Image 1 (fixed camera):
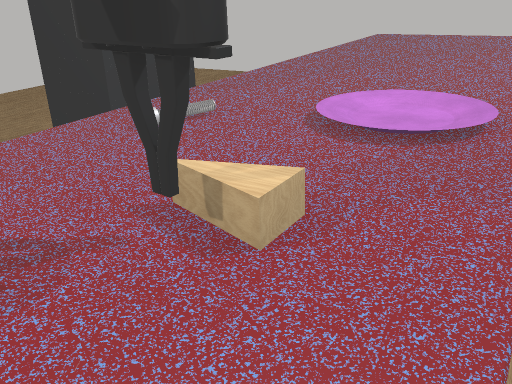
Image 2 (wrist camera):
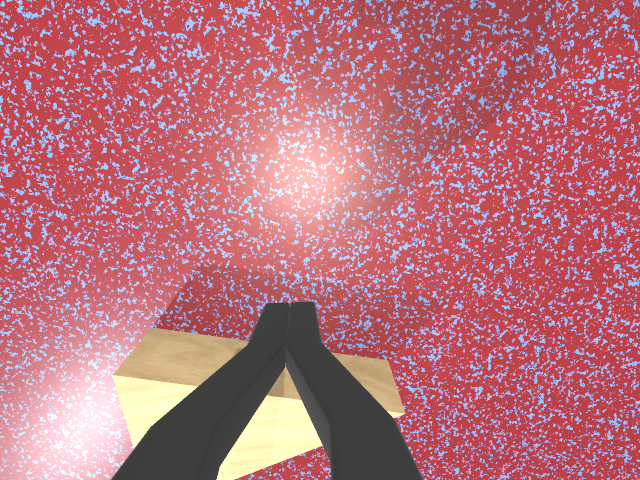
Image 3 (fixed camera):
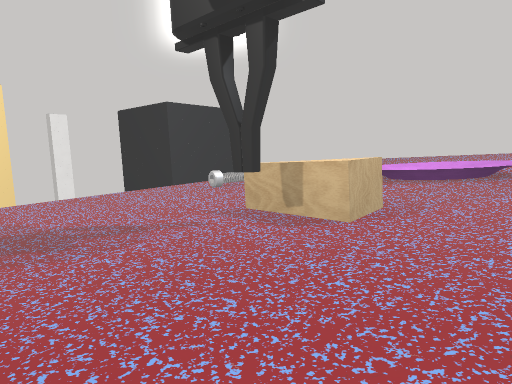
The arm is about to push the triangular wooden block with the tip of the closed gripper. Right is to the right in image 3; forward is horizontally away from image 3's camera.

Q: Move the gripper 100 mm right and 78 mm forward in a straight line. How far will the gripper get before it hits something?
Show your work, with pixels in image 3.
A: Path of the gripper's tip: [246, 172] to [361, 162]
Height above the table: 33 mm to 33 mm
After 27 mm, a finger hits the triangular wooden block at [288, 162].
Answer: About 27 mm
